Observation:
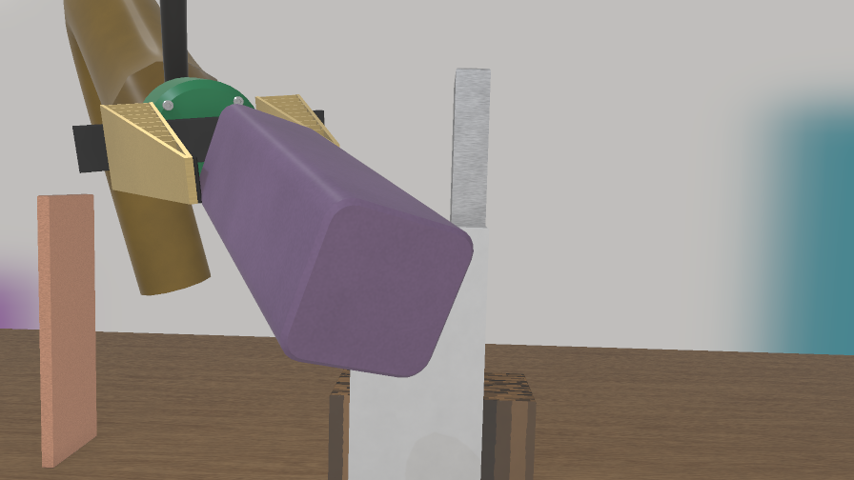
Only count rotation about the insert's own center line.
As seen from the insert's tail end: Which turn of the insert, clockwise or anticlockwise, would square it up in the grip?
clockwise

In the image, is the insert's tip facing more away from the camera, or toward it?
toward
